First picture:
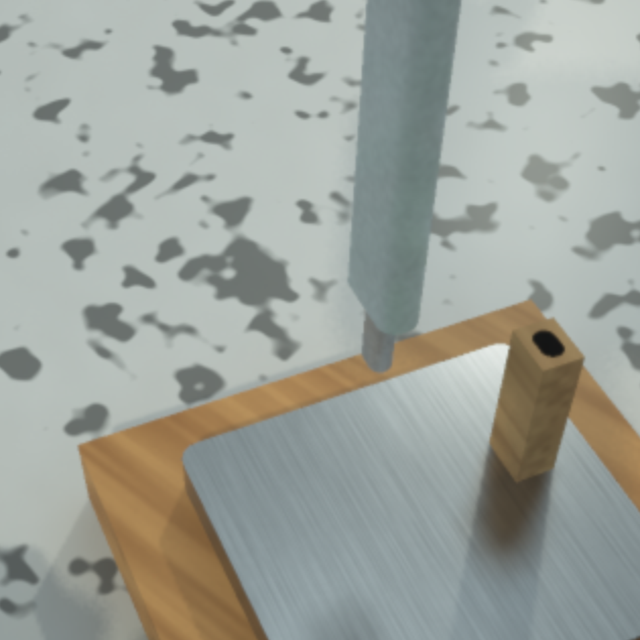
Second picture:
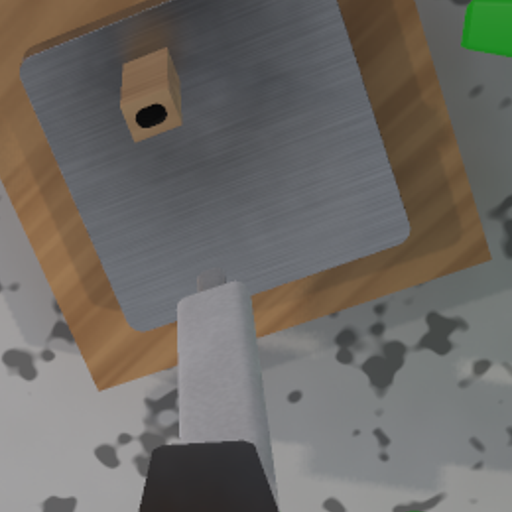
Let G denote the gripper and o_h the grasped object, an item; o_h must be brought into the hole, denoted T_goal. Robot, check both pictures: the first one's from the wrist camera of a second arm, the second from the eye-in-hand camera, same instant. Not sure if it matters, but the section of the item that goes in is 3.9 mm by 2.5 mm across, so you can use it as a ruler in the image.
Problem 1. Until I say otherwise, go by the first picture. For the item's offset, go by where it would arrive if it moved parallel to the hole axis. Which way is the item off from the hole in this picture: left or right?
left
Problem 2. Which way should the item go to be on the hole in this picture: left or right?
right
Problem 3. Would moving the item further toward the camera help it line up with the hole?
No
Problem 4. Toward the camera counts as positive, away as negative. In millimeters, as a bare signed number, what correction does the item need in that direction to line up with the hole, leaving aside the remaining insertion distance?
-12.7
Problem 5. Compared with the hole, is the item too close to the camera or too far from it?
Too close
